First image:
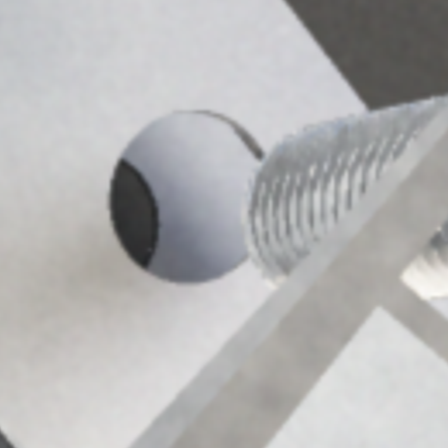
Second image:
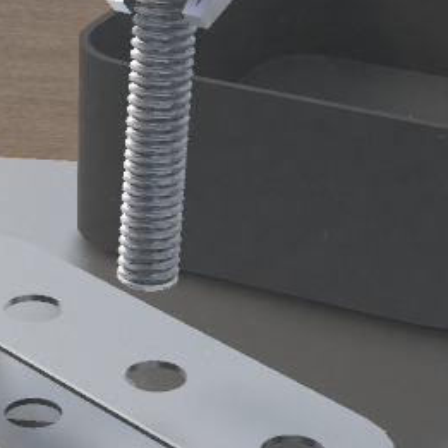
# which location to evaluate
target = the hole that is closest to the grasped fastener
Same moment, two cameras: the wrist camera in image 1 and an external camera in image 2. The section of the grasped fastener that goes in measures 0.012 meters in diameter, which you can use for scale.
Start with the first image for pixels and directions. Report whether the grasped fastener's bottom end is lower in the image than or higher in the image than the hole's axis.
lower
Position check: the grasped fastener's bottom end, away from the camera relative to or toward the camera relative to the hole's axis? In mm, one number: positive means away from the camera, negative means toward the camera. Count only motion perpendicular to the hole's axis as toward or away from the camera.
1
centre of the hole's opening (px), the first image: (193,196)
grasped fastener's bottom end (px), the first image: (324,213)
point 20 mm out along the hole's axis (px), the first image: (297,165)
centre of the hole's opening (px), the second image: (155,376)
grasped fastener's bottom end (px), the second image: (147,278)
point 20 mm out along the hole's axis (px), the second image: (158,284)
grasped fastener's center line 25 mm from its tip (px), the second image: (155,156)
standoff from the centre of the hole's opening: 20 mm
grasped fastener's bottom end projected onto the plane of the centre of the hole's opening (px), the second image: (144,368)
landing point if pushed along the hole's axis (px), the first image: (218,238)
